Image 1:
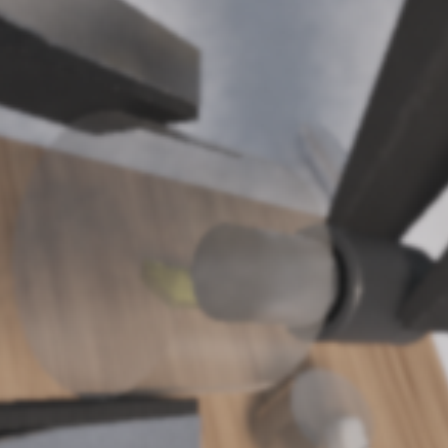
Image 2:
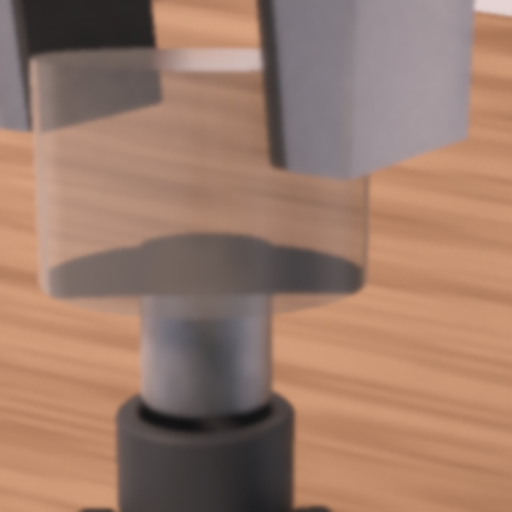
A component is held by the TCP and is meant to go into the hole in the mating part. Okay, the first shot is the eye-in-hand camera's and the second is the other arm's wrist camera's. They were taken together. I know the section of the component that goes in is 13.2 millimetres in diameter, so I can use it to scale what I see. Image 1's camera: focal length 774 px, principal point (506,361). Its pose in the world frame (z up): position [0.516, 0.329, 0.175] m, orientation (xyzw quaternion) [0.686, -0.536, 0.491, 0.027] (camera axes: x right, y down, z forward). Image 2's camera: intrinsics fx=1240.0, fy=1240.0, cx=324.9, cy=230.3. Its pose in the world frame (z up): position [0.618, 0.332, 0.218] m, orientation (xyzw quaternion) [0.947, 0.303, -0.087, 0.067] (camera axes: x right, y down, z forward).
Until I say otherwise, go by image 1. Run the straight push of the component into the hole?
Yes. It's lined up and straight, so slide it straight in.

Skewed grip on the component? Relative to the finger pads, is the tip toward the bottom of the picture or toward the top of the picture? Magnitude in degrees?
0°

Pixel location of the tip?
(305,282)

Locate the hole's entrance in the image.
(312,283)

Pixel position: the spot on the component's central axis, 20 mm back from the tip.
(196,268)

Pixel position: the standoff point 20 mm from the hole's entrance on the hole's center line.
(205,269)

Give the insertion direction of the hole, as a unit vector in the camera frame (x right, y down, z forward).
[0.48, 0.00, 0.88]

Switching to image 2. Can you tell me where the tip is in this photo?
(207,395)

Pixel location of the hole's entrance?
(205,408)

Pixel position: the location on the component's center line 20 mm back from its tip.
(205,201)

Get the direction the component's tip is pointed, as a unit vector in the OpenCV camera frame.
[-0.01, 0.98, 0.20]

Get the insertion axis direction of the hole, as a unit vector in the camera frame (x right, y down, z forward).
[-0.01, 0.98, 0.20]

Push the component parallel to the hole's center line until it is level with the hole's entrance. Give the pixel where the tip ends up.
(207,407)

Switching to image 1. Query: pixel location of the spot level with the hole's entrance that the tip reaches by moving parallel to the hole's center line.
(311,283)
